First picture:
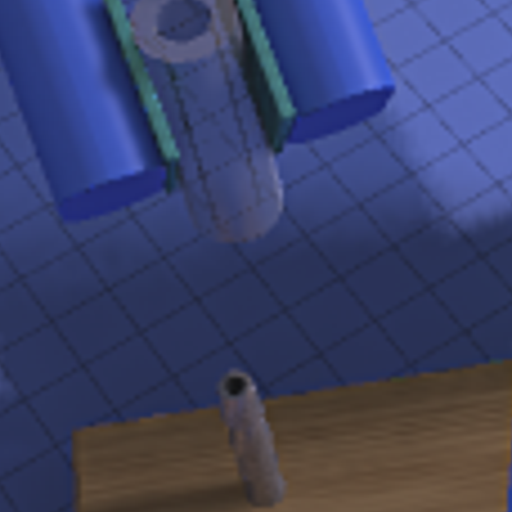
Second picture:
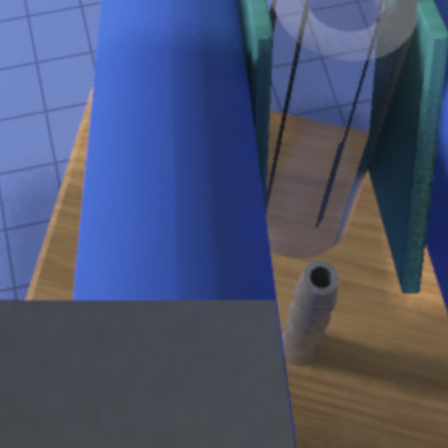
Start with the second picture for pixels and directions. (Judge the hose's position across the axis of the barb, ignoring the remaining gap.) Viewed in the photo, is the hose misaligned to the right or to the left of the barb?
Left
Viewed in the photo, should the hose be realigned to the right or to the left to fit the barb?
Right
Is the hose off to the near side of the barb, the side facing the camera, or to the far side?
near
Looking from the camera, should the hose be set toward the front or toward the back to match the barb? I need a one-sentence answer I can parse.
It should be set toward the back.
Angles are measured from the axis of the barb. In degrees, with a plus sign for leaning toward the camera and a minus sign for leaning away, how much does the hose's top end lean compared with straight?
-3°
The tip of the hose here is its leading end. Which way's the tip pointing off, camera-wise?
Toward the camera.
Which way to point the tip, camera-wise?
Away from the camera.
